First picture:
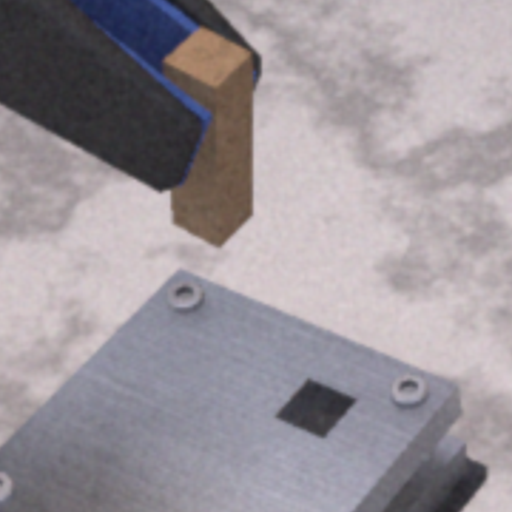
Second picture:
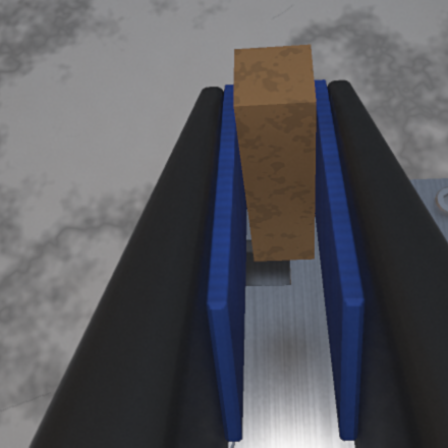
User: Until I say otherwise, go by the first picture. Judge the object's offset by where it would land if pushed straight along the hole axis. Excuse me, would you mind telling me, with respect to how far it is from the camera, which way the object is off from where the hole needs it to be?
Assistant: Too far from the camera

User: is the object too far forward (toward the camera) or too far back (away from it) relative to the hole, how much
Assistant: too far back, 3.7 mm

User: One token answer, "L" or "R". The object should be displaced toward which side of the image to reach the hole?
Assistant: R

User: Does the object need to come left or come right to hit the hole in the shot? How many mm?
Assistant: Right, 9.0 mm

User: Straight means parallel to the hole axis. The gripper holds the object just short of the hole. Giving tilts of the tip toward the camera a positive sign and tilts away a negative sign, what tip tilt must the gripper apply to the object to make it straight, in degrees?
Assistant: +7°

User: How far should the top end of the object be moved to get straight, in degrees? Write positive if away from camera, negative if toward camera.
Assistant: +7°

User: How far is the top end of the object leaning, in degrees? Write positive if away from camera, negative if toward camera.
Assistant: -7°

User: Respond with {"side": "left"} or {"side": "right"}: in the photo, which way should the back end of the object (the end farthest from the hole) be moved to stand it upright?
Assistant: {"side": "left"}
